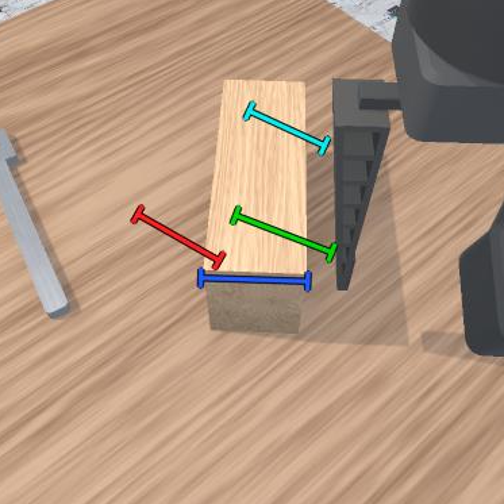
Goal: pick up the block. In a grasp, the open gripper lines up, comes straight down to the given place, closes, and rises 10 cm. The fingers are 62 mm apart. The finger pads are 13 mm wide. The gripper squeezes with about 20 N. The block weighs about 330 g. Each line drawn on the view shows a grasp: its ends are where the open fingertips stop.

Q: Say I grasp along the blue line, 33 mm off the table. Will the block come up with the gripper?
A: Yes
